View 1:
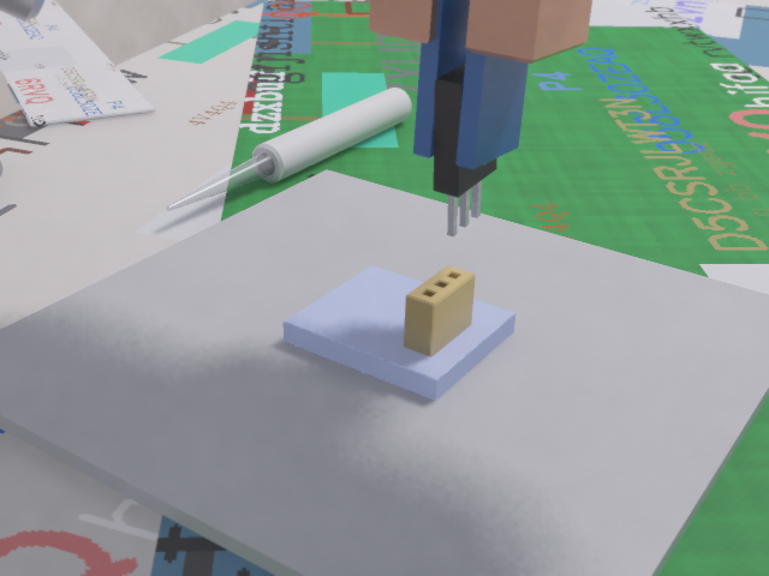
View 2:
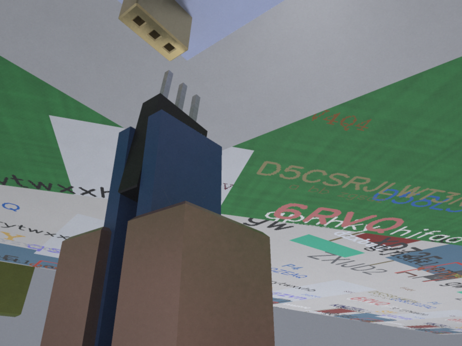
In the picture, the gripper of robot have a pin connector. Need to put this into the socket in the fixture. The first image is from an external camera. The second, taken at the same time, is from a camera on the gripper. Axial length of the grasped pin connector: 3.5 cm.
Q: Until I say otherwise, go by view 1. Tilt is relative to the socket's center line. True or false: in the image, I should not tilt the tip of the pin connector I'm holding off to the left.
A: False
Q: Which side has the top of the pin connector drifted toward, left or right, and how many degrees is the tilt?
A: Left, 1.9°
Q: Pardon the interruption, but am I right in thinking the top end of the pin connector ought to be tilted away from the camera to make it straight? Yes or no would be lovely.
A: Yes
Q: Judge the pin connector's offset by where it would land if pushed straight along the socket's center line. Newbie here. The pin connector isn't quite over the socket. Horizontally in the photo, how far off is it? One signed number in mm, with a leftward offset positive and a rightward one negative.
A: -4.1 mm
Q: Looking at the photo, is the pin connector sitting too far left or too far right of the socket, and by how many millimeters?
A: Too far right, 4.1 mm
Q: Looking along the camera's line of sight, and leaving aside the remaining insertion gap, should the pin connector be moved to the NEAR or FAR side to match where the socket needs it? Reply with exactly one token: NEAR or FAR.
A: NEAR
